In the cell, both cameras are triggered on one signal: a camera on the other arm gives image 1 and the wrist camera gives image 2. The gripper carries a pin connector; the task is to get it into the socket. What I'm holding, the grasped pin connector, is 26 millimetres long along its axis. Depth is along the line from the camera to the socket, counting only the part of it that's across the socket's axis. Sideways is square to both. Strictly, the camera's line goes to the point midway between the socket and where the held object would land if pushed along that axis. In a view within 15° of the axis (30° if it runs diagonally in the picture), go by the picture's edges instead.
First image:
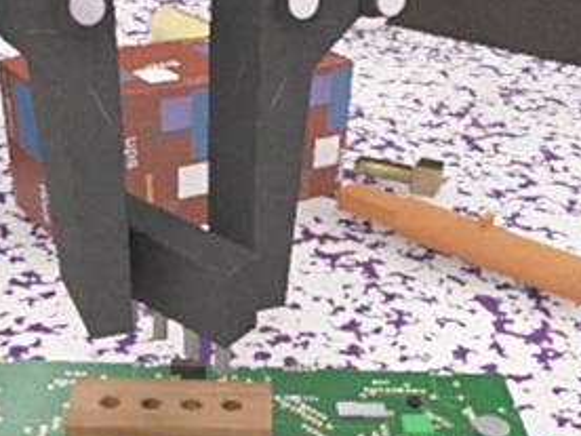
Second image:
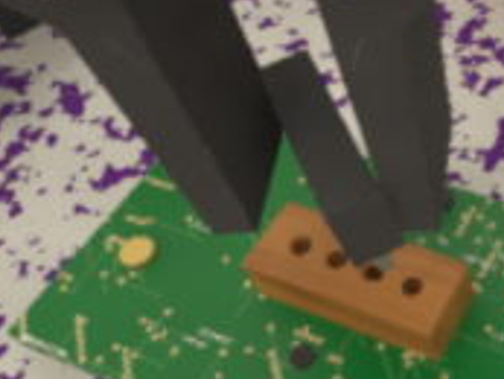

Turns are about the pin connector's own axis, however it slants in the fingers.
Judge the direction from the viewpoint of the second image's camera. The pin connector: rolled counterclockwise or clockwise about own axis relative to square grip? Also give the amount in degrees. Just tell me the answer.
counterclockwise, 28.9 degrees

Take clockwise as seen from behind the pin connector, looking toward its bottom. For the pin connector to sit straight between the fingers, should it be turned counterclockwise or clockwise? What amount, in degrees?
clockwise, 28.9 degrees

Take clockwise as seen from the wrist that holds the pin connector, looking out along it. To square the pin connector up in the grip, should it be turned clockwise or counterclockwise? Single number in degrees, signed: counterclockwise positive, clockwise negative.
-28.9

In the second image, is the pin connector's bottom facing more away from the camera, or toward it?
away

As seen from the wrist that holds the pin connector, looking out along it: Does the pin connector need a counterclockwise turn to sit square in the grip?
no
